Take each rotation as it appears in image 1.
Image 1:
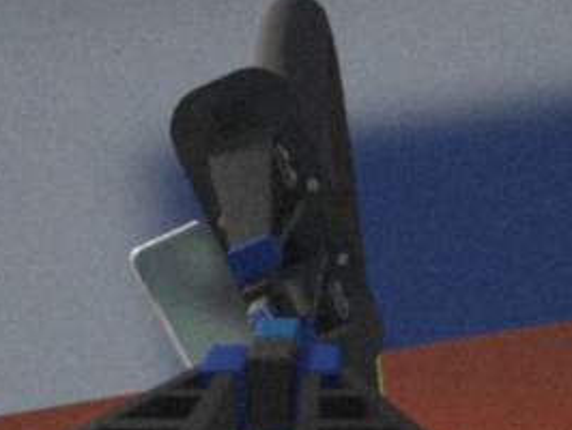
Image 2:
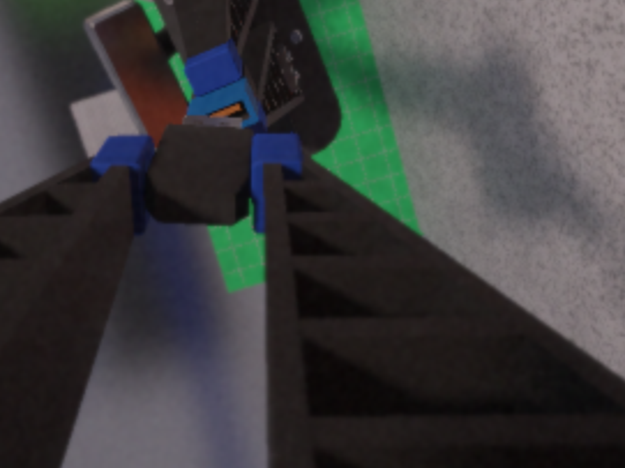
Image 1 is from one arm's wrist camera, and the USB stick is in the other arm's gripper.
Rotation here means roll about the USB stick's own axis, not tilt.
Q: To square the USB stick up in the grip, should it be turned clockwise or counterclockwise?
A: Clockwise
